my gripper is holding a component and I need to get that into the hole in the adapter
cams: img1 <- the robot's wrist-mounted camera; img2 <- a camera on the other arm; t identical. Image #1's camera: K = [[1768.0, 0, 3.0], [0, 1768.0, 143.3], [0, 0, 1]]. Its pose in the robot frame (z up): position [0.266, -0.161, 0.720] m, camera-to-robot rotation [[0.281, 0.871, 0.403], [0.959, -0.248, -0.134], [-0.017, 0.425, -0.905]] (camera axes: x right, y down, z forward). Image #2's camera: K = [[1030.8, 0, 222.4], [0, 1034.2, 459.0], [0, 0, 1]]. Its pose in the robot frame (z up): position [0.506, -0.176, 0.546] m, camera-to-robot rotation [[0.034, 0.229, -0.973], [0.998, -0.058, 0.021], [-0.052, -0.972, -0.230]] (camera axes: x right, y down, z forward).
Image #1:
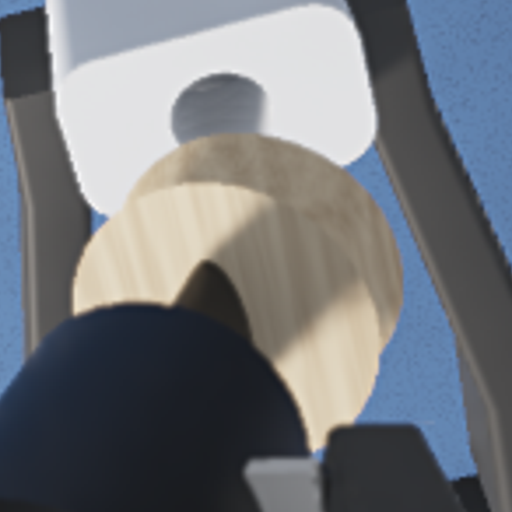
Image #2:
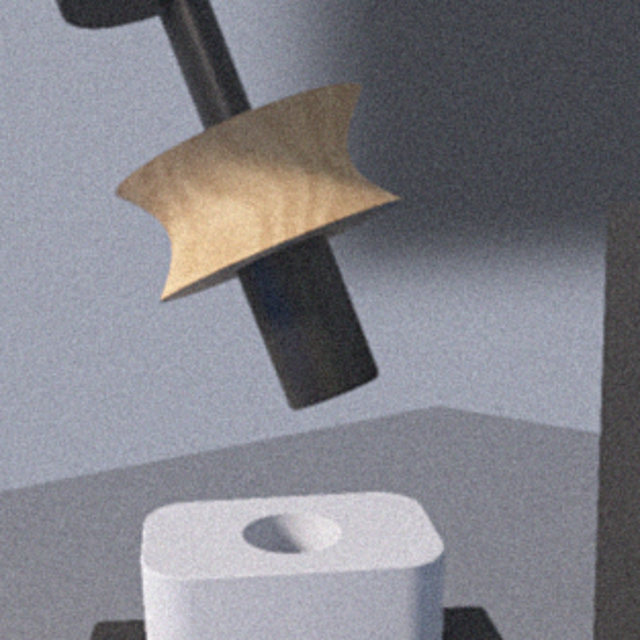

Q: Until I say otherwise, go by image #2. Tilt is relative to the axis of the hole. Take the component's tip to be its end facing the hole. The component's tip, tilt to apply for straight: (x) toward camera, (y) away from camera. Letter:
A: y
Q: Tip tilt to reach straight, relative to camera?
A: 12° away from the camera.
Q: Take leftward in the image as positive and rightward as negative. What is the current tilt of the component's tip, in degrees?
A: -21°
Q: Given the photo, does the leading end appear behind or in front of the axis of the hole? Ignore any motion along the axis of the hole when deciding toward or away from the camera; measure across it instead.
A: in front
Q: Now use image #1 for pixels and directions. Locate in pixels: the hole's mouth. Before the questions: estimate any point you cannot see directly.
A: x=221, y=117
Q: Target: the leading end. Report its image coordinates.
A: x=293, y=201
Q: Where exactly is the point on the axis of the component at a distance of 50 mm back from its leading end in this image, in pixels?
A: x=182, y=398
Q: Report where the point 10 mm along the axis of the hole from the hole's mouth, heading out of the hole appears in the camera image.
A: x=231, y=156
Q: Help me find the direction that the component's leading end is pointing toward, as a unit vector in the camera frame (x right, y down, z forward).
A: [0.36, -0.37, 0.86]
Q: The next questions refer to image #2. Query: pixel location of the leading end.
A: x=335, y=393
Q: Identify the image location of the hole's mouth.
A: x=291, y=532
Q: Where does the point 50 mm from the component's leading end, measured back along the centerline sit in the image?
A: x=192, y=29
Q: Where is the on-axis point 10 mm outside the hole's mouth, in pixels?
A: x=290, y=465
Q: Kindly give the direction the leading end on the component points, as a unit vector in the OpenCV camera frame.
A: [0.38, 0.92, 0.10]
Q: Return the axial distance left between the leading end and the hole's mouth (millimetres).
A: 20.6 mm
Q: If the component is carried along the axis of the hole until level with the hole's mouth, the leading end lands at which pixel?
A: x=336, y=535
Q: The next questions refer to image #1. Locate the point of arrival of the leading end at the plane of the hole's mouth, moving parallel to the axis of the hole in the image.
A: x=268, y=118
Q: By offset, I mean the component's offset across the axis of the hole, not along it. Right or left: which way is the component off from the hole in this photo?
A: It's off to the right.
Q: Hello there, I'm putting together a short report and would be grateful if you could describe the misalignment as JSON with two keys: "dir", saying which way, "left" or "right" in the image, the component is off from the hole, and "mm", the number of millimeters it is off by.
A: {"dir": "right", "mm": 6.0}
